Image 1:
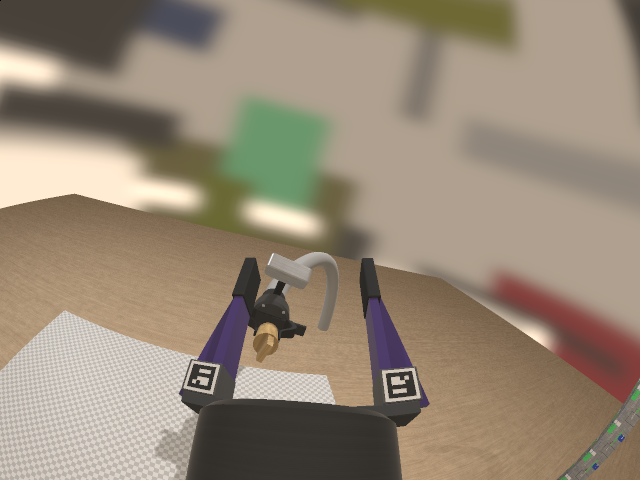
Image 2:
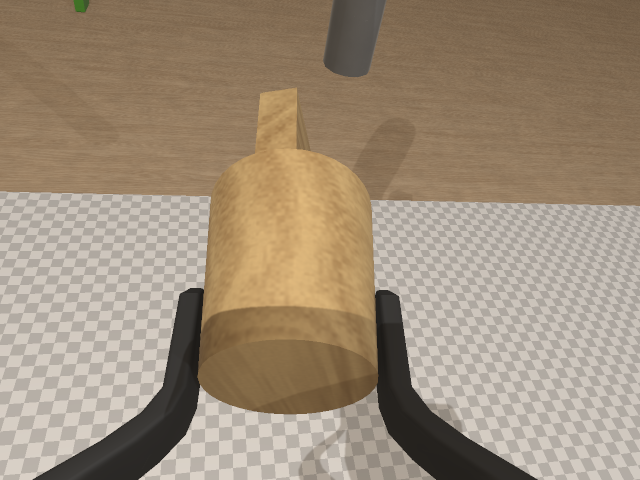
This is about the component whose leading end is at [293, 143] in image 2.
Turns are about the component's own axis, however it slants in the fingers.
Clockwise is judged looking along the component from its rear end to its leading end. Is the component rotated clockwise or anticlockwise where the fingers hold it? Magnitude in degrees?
Anticlockwise, 12.0 degrees
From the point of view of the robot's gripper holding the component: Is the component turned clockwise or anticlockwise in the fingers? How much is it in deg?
Anticlockwise, 12.0 degrees
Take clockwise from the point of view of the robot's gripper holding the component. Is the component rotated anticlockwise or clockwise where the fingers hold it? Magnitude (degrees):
Anticlockwise, 12.0 degrees
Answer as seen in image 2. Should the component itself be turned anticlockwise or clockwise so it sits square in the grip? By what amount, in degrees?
Clockwise, 12.0 degrees
